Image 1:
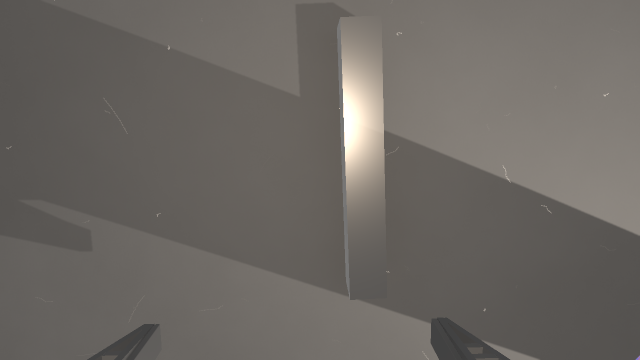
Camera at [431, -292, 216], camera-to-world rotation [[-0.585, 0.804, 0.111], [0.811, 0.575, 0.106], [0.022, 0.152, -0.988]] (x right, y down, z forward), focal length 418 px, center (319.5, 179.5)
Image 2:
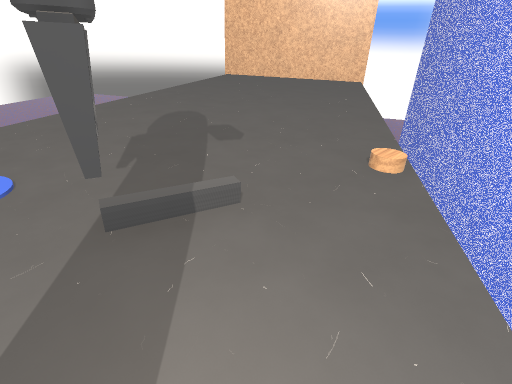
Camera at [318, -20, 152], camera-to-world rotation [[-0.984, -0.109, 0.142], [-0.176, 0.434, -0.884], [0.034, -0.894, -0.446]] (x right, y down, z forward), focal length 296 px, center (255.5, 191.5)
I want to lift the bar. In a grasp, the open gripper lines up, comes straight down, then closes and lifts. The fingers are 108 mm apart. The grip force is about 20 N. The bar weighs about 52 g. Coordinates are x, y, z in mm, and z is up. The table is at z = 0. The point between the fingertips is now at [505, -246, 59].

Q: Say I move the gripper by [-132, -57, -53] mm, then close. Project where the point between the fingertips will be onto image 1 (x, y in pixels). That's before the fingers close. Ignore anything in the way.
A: [362, 1]

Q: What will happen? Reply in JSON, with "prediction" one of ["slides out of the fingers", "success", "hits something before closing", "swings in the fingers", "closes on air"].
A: {"prediction": "closes on air"}

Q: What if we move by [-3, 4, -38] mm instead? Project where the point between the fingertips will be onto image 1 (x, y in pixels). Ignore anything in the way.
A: [309, 293]
